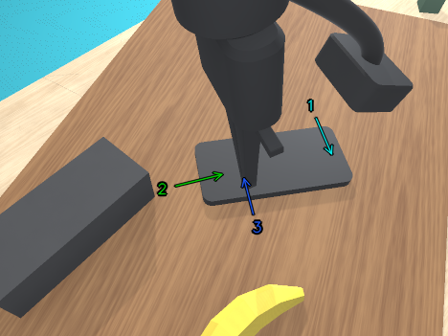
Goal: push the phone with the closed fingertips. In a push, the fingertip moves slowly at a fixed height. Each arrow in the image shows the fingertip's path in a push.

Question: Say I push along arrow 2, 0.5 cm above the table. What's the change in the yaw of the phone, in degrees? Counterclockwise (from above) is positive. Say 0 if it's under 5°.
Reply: 0
